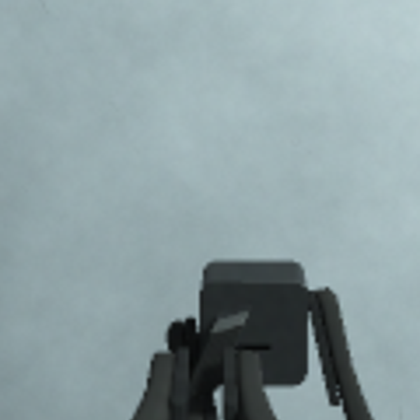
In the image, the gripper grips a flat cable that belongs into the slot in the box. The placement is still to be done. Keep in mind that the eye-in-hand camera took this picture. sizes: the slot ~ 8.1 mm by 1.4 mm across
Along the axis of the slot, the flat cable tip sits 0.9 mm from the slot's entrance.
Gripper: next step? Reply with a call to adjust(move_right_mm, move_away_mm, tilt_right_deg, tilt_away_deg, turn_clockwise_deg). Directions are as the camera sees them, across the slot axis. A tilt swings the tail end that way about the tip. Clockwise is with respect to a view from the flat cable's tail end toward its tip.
adjust(3.7, 9.6, 10, -7, 22)
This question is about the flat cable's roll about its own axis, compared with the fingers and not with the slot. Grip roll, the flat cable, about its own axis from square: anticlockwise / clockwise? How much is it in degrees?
anticlockwise, 23 degrees
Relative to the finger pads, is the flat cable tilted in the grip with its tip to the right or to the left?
right
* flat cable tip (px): (235, 308)
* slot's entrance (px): (251, 349)
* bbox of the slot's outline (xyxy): [233, 346, 270, 352]
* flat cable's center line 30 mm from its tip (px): (206, 378)
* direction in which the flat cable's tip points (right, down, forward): [0.18, -0.29, 0.94]
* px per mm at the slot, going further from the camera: 4.3
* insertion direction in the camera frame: [0.01, -0.18, 0.98]
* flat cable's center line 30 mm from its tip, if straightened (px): (233, 361)
